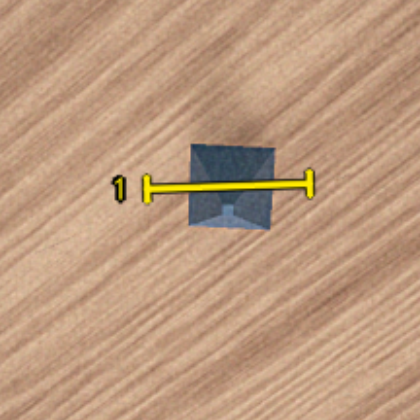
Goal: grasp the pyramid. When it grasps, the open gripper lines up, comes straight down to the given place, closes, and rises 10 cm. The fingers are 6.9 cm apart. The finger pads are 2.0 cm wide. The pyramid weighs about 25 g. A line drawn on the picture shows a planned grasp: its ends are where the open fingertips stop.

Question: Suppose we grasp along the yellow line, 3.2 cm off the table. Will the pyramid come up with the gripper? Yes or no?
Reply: Yes
